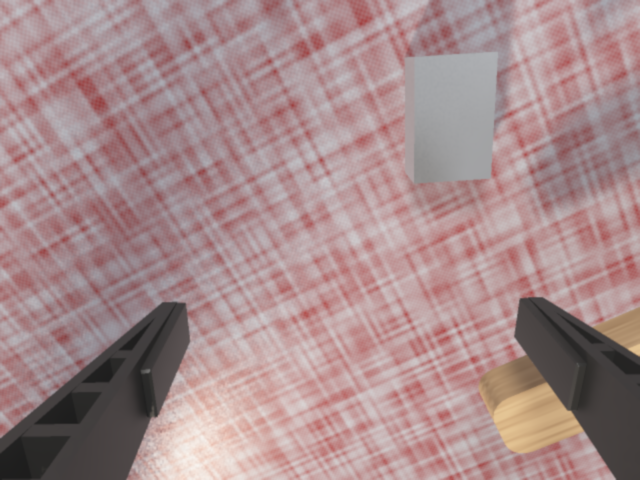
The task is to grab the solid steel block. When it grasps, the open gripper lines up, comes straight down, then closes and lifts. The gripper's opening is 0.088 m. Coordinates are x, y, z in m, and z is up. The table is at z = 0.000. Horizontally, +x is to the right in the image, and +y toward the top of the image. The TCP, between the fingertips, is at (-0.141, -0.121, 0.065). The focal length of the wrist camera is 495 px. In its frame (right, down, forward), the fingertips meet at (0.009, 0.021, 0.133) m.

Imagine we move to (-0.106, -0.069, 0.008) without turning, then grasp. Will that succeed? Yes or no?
Yes

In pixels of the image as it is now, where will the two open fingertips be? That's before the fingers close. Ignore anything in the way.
(316, 100) and (572, 98)
